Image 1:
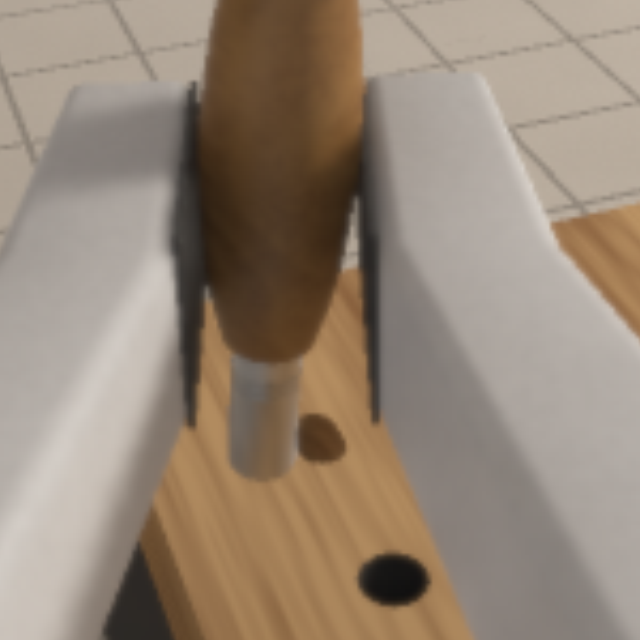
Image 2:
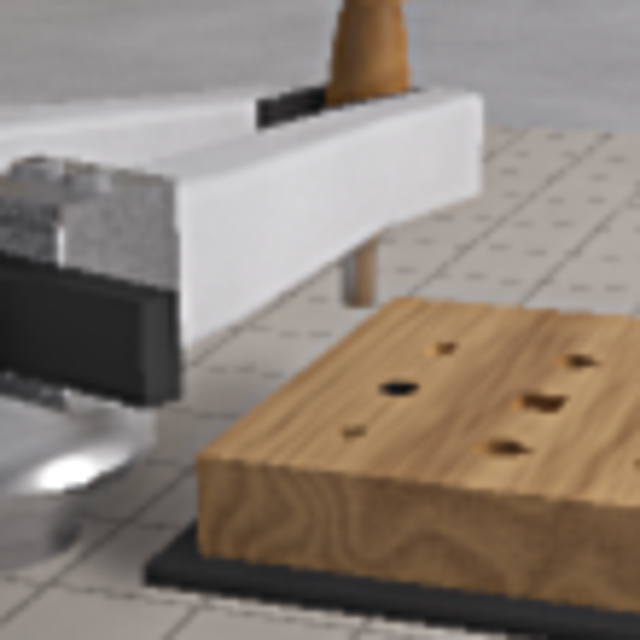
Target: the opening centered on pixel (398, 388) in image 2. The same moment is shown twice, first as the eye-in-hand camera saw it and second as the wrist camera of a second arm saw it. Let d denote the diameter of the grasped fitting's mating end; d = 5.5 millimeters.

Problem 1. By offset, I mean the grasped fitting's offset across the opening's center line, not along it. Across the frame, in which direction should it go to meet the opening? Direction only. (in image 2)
right
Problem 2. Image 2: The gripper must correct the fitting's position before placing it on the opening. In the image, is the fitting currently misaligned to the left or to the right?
To the left
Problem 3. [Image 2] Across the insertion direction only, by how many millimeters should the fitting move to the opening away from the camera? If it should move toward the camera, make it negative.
-9.7 mm
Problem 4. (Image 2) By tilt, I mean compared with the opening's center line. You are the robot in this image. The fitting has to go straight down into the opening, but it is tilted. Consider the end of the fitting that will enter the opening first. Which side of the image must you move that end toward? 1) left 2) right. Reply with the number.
2
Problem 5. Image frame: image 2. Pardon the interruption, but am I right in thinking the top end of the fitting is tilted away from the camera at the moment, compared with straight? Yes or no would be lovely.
No
